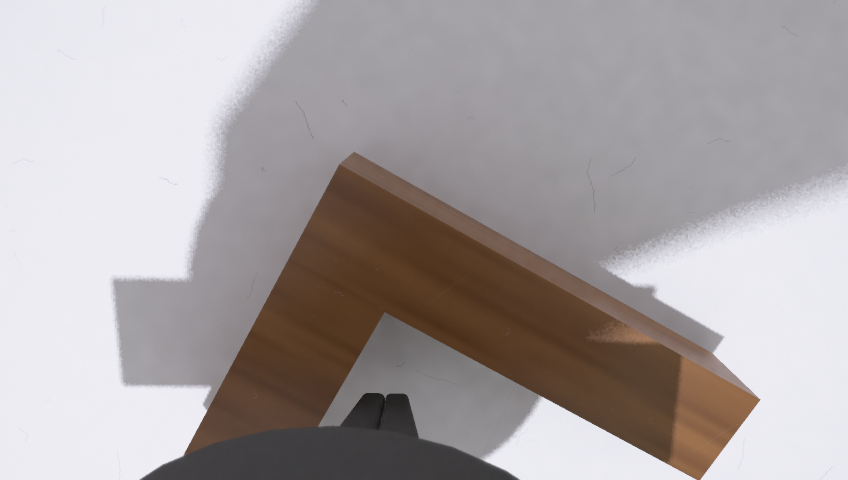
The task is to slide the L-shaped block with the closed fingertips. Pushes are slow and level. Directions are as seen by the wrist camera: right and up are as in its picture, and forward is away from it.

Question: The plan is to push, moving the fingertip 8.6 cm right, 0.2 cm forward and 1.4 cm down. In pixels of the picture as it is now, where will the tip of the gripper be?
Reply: (754, 460)

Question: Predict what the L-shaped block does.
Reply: It slides along with almost no turn.
